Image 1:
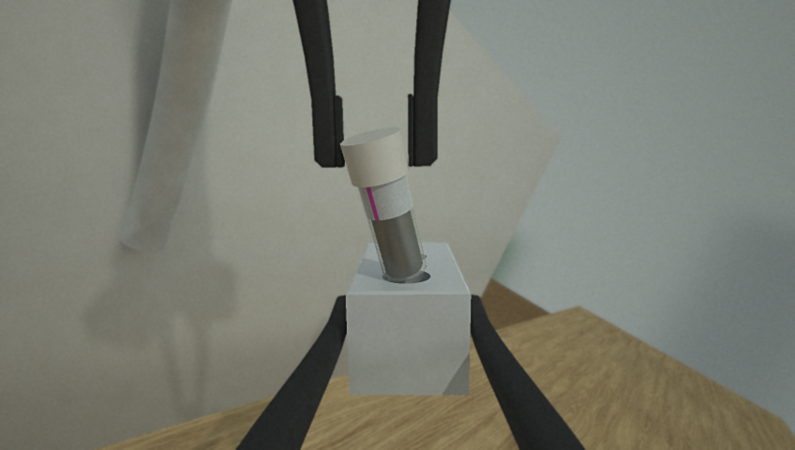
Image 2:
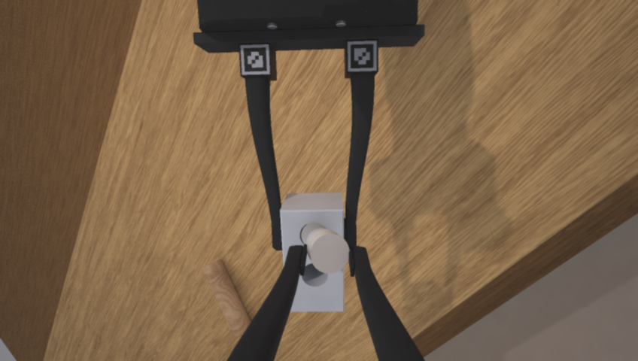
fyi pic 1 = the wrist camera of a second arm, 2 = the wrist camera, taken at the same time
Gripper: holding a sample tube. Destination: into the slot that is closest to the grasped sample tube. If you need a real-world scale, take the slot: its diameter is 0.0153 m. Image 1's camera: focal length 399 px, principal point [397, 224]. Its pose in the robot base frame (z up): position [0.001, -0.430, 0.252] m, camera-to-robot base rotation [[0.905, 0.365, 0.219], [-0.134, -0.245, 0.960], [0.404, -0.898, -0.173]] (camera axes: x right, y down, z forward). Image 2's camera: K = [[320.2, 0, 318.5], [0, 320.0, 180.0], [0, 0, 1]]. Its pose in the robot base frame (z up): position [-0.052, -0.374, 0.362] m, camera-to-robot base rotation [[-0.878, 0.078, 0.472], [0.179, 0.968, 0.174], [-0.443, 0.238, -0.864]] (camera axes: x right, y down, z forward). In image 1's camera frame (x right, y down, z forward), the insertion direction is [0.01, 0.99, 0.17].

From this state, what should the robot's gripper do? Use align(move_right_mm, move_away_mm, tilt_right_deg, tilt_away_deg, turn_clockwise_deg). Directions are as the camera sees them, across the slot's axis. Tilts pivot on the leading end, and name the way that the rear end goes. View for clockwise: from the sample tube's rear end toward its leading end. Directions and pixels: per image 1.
align(0.3, 1.6, 12, 14, 0)
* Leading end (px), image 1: [405, 271]
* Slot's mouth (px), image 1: [406, 276]
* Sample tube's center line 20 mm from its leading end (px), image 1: [390, 212]
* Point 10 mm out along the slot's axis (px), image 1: [406, 245]
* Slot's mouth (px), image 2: [313, 235]
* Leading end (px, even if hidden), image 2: [313, 234]
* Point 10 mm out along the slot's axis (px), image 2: [312, 243]
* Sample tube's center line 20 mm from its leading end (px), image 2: [320, 242]
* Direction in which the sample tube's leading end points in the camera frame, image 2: [-0.18, -0.02, 0.98]
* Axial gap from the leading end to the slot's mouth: 2.1 mm
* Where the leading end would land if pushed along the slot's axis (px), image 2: [313, 232]
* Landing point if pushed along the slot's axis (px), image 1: [405, 277]

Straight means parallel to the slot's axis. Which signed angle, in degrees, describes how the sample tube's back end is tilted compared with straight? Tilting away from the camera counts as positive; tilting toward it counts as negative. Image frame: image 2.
-15°

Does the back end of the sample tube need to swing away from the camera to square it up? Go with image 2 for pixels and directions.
Yes

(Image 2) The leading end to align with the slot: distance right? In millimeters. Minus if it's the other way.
-0.1
